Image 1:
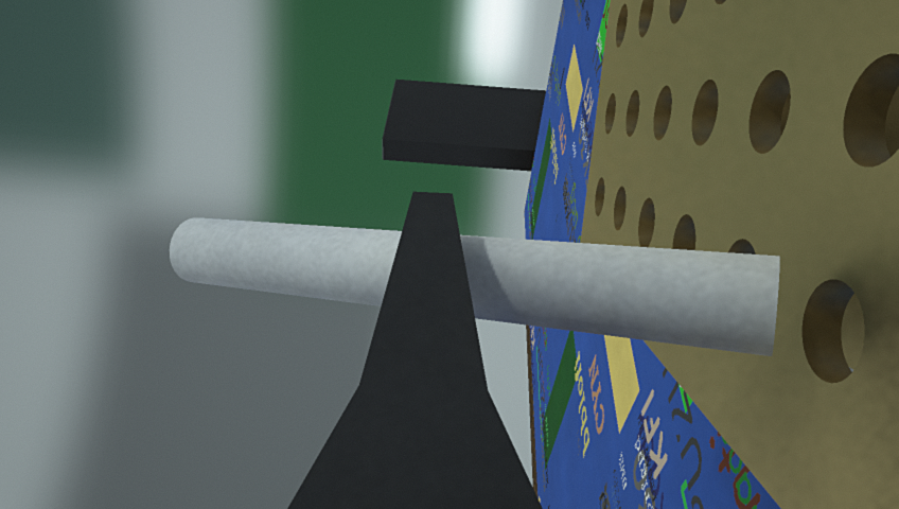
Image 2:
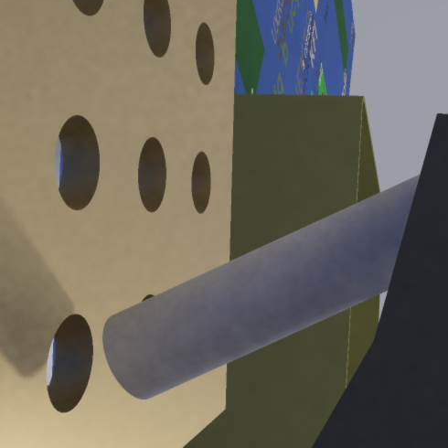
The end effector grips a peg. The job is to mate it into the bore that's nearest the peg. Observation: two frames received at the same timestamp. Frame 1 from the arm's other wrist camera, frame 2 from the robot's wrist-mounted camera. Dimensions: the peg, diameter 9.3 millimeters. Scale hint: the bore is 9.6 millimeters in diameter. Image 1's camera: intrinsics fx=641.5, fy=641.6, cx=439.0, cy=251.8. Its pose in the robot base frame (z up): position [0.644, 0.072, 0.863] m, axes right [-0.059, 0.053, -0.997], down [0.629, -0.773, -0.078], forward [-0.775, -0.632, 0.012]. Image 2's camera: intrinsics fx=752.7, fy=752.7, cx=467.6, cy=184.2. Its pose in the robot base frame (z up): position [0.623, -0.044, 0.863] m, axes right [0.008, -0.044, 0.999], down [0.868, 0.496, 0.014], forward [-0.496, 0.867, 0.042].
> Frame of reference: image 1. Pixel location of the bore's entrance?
[830, 330]
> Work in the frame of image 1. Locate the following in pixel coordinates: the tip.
[775, 306]
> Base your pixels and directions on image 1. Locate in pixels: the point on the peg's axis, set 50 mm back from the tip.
[333, 263]
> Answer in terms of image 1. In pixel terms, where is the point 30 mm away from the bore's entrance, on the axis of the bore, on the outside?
[507, 304]
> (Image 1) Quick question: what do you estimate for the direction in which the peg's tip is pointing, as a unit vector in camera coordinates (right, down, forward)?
[0.89, 0.07, -0.45]
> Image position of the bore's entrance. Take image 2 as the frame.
[71, 362]
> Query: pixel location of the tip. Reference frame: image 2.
[132, 356]
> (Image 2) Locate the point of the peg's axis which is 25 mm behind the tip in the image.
[354, 254]
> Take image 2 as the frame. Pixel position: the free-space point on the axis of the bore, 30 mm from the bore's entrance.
[375, 363]
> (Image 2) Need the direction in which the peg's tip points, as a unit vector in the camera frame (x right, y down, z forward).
[-0.91, 0.42, 0.03]
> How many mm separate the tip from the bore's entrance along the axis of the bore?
5 mm
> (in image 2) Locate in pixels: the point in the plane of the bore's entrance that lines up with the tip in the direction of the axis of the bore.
[80, 355]
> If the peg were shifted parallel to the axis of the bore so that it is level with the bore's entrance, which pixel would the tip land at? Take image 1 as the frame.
[832, 310]
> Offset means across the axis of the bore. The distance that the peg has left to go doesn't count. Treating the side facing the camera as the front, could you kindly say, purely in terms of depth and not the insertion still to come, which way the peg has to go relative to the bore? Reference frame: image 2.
Toward the front
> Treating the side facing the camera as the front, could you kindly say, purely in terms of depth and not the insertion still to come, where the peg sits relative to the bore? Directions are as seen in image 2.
Behind it
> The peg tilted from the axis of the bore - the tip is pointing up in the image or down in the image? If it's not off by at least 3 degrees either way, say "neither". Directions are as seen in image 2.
down
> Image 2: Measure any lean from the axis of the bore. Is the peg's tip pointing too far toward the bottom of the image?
Yes
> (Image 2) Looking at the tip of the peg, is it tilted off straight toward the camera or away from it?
Away
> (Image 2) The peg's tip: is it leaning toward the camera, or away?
away
